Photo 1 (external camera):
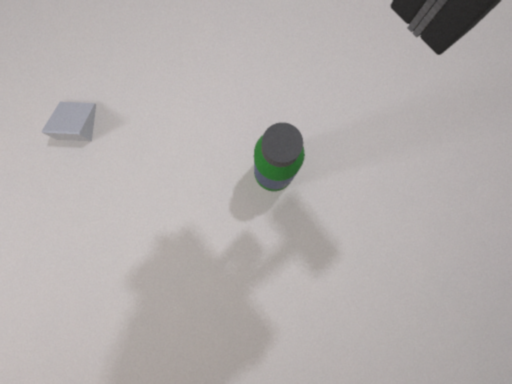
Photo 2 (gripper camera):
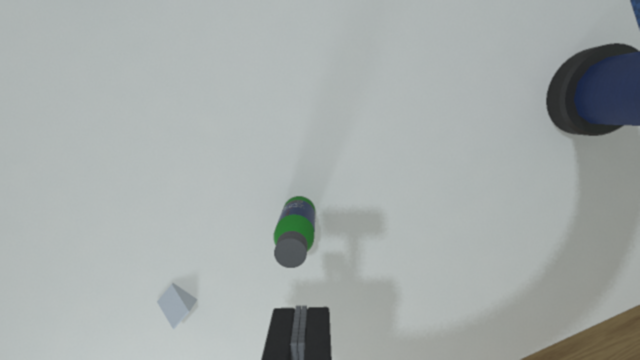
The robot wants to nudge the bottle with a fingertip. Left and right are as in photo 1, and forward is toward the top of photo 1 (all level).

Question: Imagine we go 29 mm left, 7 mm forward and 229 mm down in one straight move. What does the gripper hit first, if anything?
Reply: The bottle
